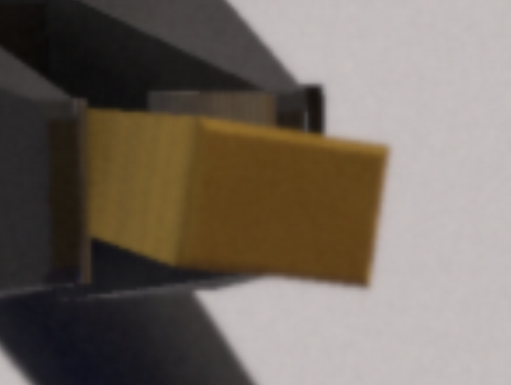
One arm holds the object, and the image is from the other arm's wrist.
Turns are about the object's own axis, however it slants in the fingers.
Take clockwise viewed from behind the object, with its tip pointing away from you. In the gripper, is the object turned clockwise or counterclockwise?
counterclockwise
